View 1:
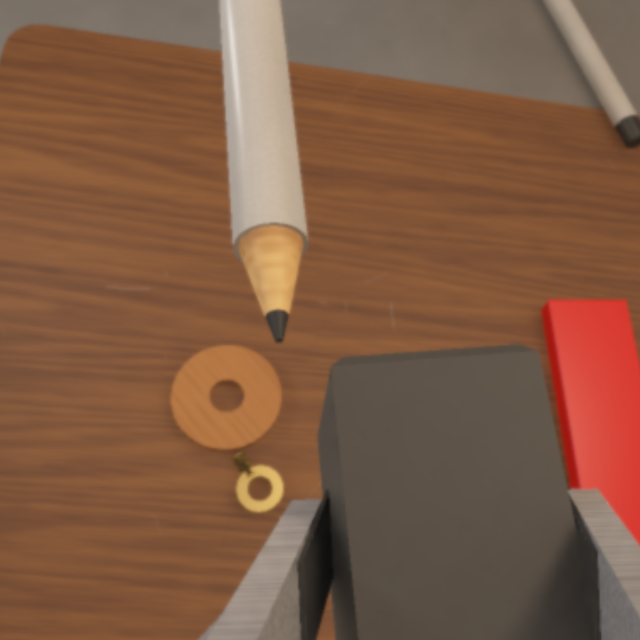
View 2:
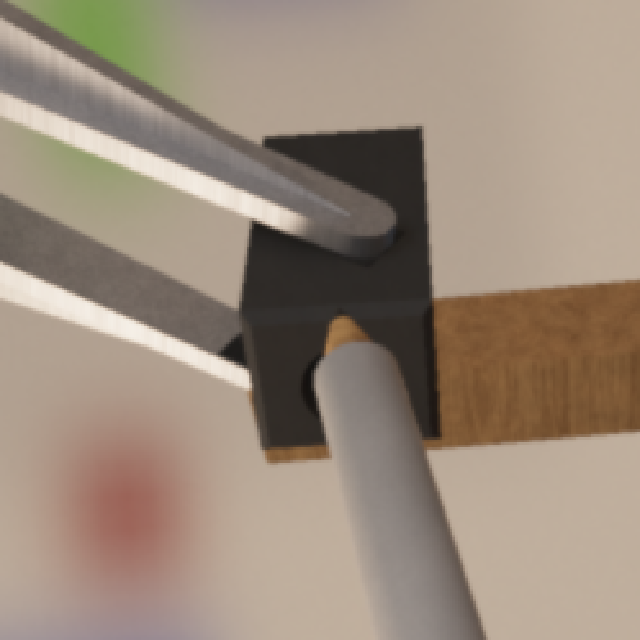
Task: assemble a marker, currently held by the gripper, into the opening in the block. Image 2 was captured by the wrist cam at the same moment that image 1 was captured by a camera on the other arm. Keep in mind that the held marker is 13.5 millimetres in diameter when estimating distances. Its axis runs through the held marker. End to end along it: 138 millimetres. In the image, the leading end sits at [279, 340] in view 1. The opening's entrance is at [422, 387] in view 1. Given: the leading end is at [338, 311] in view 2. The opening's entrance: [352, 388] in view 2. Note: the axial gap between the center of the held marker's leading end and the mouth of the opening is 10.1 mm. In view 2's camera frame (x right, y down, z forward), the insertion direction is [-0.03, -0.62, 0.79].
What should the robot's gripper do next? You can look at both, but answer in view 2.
Swing the marker's rear end 10° left, pivoting on its leading end. Move the marker 3.0 mm right and 23.1 mm away from the camera. Then slide it straight in.
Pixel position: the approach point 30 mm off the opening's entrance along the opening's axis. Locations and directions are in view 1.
[399, 232]
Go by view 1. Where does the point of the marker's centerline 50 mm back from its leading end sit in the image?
[260, 129]
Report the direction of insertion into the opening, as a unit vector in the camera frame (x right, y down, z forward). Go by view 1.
[0.13, 0.88, -0.45]
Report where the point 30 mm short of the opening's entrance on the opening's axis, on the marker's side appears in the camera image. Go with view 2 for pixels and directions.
[350, 492]
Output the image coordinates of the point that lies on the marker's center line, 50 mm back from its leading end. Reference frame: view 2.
[389, 495]
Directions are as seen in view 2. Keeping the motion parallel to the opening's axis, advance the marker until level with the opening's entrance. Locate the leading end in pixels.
[339, 280]
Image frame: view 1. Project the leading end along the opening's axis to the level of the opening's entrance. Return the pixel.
[283, 398]
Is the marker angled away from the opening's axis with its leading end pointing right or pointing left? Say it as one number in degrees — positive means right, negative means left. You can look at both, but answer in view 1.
1
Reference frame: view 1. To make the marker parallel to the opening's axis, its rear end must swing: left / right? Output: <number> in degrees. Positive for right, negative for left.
1
